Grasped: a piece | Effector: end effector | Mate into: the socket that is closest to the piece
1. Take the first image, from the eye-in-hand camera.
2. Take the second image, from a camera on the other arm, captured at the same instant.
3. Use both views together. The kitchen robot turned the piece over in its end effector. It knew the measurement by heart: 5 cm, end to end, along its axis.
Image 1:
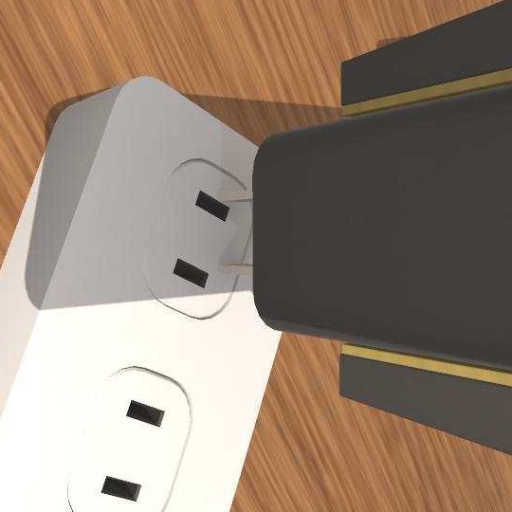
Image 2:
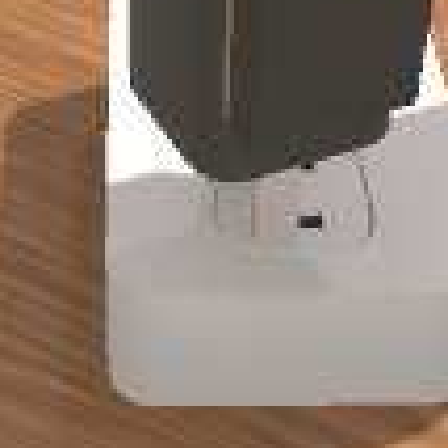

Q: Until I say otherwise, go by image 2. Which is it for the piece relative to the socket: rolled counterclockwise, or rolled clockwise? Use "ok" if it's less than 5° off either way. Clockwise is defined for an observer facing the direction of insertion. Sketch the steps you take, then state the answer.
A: Across its leading end, its midline runs from (232, 213) to (273, 201)
Matched to the socket, that would run from (229, 207) to (275, 207)
So it's rolled about 23° counterclockwise
=> Counterclockwise

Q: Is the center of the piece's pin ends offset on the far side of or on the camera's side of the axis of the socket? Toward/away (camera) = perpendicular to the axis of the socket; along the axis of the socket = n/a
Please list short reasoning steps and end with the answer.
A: Image 2: leading end at (252, 207), socket at (291, 192)
Image 1: leading end at (230, 233), socket at (202, 239)
Let g be the gap along the axis, d the offset away from image 2's camera, and s the offset to the right in image 2
s ≈ -5.1 mm
In image 2 it looks -2.4 mm out along the axis: 0.79 g + 0.61 d + 0.01 s = -2.4
In image 1 it looks -1.2 mm across the axis (down is positive): 0.88 d - 0.48 s = -1.2
Solving: g = 0.2 mm, d = -4.1 mm
=> Camera's side

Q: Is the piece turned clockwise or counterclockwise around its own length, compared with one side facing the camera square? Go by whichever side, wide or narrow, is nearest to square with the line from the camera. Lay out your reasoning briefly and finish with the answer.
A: Across its leading end, its midline runs from (232, 213) to (273, 201)
Square to the camera, that would run from (229, 206) to (276, 208)
So it's rolled about 28° counterclockwise
=> Counterclockwise

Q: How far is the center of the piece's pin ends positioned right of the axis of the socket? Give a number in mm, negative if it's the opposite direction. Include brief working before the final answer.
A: Leading end at (252, 207), socket at (291, 192)
Gap along the axis ≈ 0.2 mm
Pushed straight in, it lands at (252, 208)
Its miss has a component of 37.5 px left
Scale that way ≈ 7.3 px/mm
Offset = 37.5 / 7.3 = 5.1 mm
=> -5.1

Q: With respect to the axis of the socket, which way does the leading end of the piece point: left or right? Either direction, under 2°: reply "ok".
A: ok
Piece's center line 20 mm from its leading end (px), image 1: (334, 231)
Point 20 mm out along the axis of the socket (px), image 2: (299, 69)
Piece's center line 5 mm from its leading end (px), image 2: (254, 178)
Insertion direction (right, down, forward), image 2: [-0.01, 0.79, 0.62]
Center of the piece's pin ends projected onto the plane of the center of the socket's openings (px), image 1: (229, 233)
